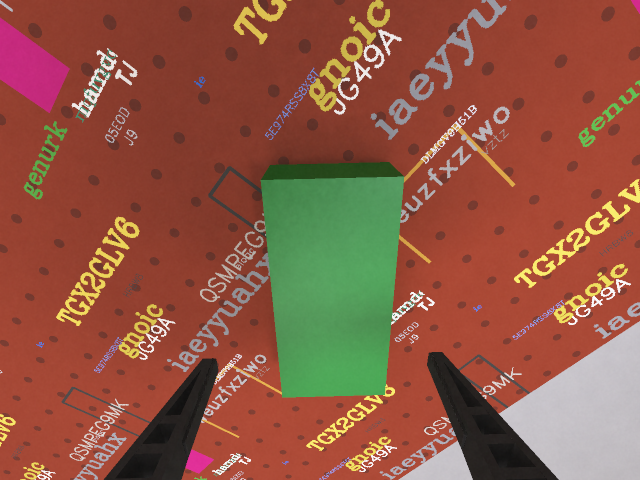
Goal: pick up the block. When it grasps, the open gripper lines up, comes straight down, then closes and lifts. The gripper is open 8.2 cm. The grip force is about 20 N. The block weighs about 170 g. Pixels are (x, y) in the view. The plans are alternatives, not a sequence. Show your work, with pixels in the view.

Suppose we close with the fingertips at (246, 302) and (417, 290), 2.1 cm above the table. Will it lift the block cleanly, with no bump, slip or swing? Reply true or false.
Way in: clear.
The fingers overlap it by 0.7 cm from their tips.
Width at the pads: 5.4 cm
Once gripped, the pads press on it head-on.
Weight: about 170 g
Center of mass: (331, 288), 0.1 cm horizontally from the middle of where it's gripped
The pads can hold that.
Answer: true

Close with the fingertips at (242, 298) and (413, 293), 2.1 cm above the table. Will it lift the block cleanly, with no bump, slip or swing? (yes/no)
Way in: clear.
The fingers overlap it by 0.7 cm from their tips.
Width at the pads: 5.4 cm
Once gripped, the pads press on it head-on.
Weight: about 170 g
Center of mass: (331, 288), 0.1 cm horizontally from the middle of where it's gripped
The pads can hold that.
Answer: yes

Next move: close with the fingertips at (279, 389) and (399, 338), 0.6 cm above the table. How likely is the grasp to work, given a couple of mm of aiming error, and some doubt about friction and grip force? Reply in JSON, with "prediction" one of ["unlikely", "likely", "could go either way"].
Way in: clear.
The fingers overlap it by 2.2 cm from their tips.
They meet a corner or a slope.
That's too steep for friction to hold.
Answer: {"prediction": "unlikely"}

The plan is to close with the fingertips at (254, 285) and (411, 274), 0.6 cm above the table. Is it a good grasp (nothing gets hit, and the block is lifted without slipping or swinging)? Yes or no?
Way in: clear.
The fingers overlap it by 2.2 cm from their tips.
Width at the pads: 5.4 cm
Once gripped, the pads press on it head-on.
Weight: about 170 g
Center of mass: (331, 288), 0.0 cm horizontally from the middle of where it's gripped
The pads can hold that.
Answer: Yes

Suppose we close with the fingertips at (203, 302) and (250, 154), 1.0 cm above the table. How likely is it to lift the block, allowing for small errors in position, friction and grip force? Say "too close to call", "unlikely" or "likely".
Way in: clear.
Between the pads: nothing. They close 0.5 cm to the side of it.
Answer: unlikely

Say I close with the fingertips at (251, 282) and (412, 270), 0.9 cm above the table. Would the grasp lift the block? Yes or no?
Way in: clear.
The fingers overlap it by 1.9 cm from their tips.
Width at the pads: 5.5 cm
Once gripped, the pads press on it head-on.
Weight: about 170 g
Center of mass: (331, 288), 0.4 cm horizontally from the middle of where it's gripped
The pads can hold that.
Answer: Yes
